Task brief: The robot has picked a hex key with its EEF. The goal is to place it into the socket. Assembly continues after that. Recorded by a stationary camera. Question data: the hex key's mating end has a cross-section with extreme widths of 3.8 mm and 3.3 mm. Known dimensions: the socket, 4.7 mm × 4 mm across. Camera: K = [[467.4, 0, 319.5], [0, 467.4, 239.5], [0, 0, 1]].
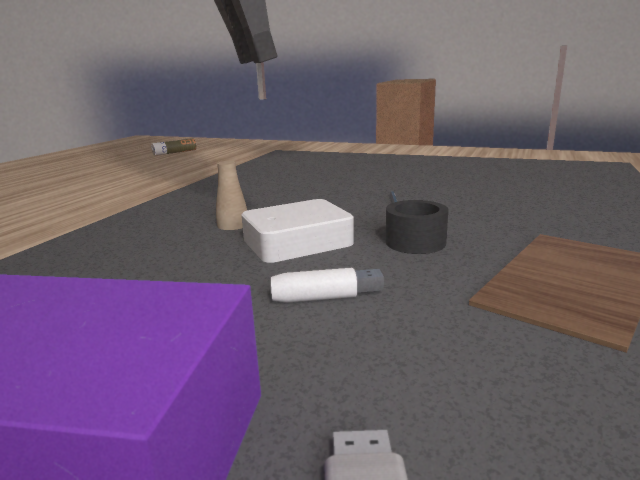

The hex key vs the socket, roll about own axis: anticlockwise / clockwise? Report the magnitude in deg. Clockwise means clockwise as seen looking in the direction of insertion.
Hard to tell from this view: probably between 37 deg clockwise and 24 deg anticlockwise. A closer look or another angle would help.
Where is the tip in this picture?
(262, 99)
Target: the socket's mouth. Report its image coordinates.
(271, 218)
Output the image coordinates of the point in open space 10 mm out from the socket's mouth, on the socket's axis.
(270, 201)
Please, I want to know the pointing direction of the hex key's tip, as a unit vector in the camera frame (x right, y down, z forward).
[0.03, 0.93, 0.36]
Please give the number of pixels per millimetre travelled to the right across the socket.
1.8
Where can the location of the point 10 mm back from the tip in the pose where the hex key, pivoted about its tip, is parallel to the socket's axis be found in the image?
(260, 78)
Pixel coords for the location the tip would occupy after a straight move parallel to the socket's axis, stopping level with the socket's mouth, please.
(271, 218)
